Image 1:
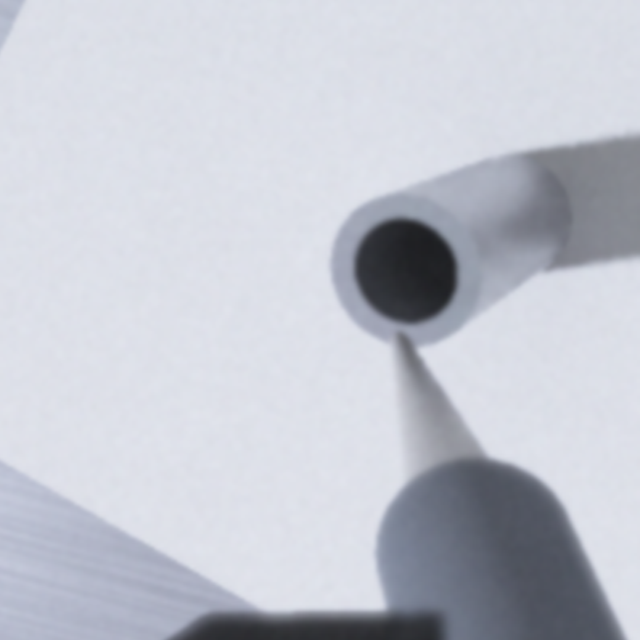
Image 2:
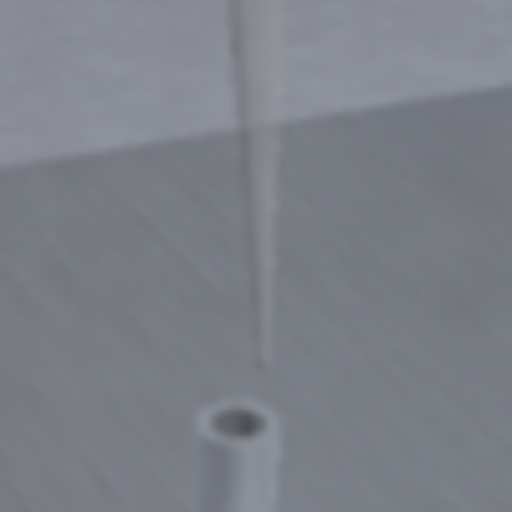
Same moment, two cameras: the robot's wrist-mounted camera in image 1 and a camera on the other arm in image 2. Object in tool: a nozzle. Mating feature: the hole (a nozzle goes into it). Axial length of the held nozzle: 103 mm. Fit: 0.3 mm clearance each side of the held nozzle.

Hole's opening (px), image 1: x=406, y=271
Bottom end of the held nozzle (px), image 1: x=399, y=341
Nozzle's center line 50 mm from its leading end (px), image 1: x=478, y=558
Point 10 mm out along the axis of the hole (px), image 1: x=382, y=284
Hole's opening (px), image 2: x=238, y=422
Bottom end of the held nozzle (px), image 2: x=262, y=365
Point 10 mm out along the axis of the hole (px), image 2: x=241, y=357
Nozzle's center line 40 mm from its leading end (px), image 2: x=256, y=48
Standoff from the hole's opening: 7.1 mm
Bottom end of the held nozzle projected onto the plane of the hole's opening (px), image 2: x=260, y=411
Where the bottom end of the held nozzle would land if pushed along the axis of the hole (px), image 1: x=416, y=330
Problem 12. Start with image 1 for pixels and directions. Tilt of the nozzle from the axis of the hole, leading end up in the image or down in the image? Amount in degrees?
Up, 8°
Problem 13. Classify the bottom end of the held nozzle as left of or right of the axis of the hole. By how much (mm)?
Right, 0.4 mm
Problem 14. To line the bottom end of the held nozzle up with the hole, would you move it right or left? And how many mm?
Left, 0.4 mm
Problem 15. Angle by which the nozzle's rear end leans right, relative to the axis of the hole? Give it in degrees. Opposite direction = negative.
+14
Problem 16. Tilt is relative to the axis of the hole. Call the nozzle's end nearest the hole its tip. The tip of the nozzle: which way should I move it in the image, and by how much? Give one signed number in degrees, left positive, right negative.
-14°
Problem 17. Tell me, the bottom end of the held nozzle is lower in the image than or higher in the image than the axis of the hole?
Lower
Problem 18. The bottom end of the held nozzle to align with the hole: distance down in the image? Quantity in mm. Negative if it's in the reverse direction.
-4.4
